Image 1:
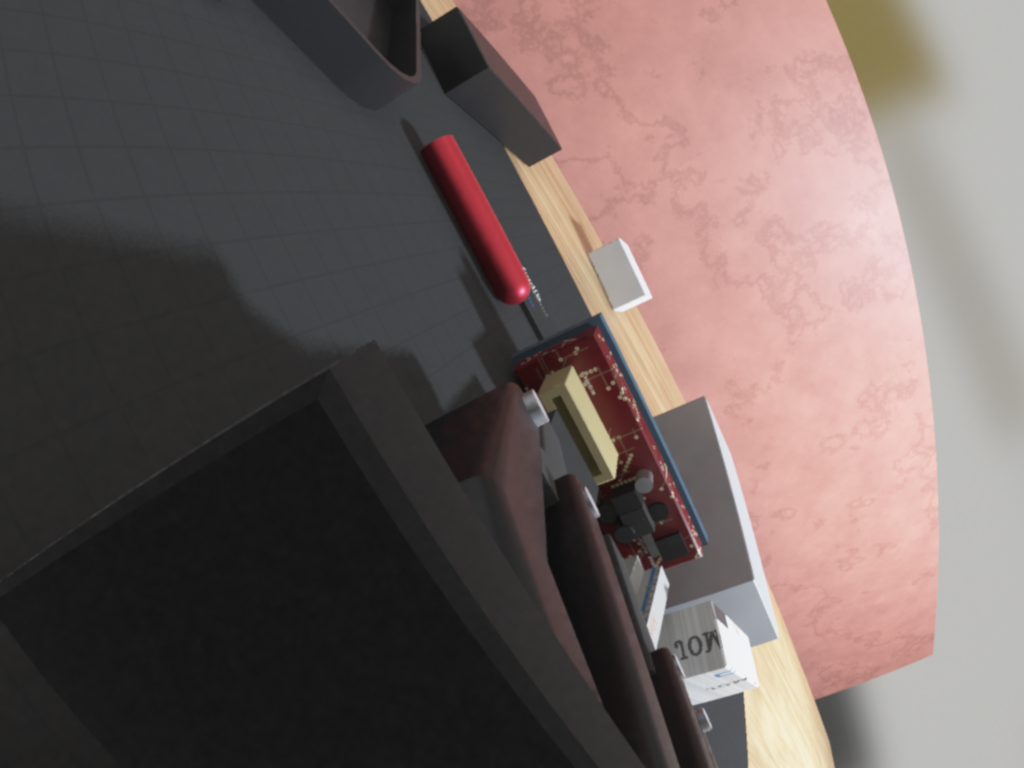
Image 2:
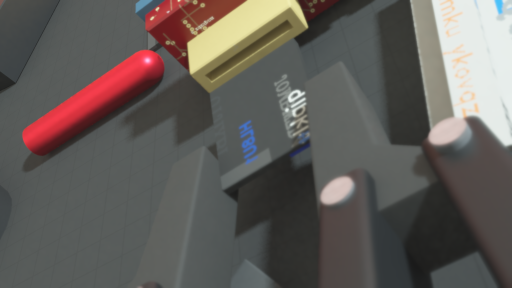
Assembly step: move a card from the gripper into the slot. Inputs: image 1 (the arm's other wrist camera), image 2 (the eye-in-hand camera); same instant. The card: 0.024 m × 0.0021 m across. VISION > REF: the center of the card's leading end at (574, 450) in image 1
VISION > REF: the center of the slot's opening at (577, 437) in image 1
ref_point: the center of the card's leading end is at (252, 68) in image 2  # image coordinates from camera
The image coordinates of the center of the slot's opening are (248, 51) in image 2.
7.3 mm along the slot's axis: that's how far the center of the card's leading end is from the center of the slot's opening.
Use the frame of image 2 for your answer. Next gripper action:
It's lined up and straight, so slide it straight in.
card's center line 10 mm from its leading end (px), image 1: (569, 469)
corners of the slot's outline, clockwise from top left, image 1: (550, 399), (560, 395), (602, 474), (592, 477)
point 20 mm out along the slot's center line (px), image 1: (566, 474)
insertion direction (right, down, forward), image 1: [0.22, -0.34, 0.91]
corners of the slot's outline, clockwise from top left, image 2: (204, 75), (287, 19), (293, 27), (211, 82)
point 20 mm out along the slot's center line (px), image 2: (259, 102)
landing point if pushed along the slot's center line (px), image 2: (248, 51)
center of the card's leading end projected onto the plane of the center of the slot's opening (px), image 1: (577, 438)

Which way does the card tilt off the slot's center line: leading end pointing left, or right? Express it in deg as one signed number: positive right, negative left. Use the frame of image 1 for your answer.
0.0
